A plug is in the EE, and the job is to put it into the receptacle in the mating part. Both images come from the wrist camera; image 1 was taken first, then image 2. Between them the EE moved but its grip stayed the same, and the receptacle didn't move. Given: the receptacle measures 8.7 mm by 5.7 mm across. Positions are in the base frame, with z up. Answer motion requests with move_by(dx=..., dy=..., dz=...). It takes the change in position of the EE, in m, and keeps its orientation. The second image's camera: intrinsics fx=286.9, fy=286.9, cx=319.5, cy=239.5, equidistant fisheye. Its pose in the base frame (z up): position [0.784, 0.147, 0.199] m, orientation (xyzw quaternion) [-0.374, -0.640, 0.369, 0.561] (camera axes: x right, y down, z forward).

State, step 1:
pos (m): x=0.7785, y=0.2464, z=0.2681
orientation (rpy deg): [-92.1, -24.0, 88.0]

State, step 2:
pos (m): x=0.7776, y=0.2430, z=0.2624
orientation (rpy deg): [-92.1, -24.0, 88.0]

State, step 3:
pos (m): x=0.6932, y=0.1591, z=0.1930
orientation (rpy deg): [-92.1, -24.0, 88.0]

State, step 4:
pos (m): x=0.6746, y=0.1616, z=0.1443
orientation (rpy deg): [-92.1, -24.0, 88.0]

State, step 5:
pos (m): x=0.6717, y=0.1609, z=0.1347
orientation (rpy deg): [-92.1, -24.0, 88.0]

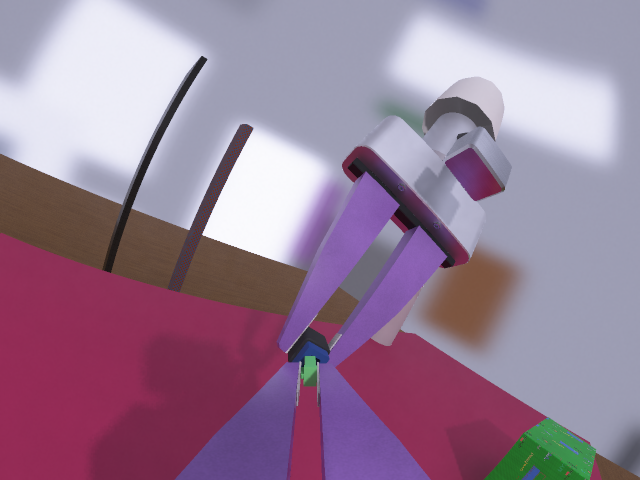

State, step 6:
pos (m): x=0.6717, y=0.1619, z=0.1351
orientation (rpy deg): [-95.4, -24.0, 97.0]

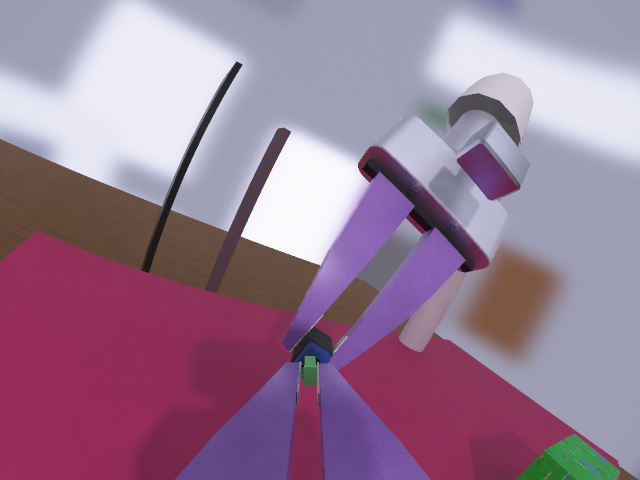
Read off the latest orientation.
[-95.4, -24.0, 97.0]

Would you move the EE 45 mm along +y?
move_by(dx=0.0000, dy=0.0450, dz=0.0000)

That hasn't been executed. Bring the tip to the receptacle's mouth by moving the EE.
move_by(dx=-0.0009, dy=0.0010, dz=-0.0009)
